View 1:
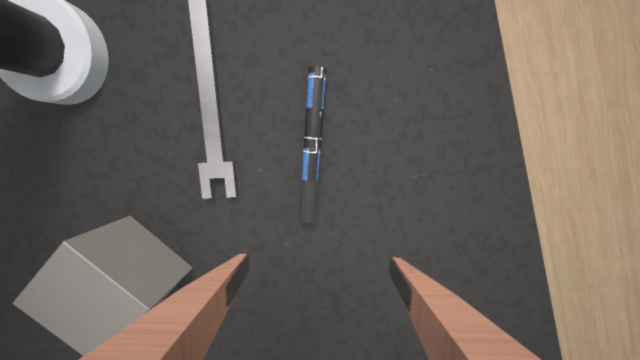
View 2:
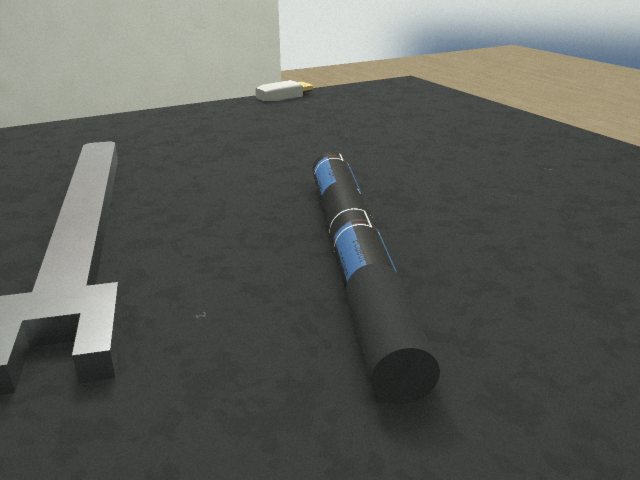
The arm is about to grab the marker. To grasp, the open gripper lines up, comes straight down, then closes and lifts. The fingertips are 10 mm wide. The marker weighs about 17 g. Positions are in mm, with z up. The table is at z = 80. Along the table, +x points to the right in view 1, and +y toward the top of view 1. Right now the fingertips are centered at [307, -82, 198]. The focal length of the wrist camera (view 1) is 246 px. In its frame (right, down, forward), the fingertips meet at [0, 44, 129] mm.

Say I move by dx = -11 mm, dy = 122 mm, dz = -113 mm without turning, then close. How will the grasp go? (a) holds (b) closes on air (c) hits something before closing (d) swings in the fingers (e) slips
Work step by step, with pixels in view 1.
Open fingertips: [267, 75] and [348, 77]
Their height above the table: 5 mm
Way in: clear.
The fingers overlap it by 11 mm from their tips.
Width at the pads: 15 mm
Once gripped, the pads press on it head-on.
Weight: about 17 g
Center of mass: [312, 148], 65 mm horizontally from the middle of where it's gripped
The pads can hold that.
Answer: a
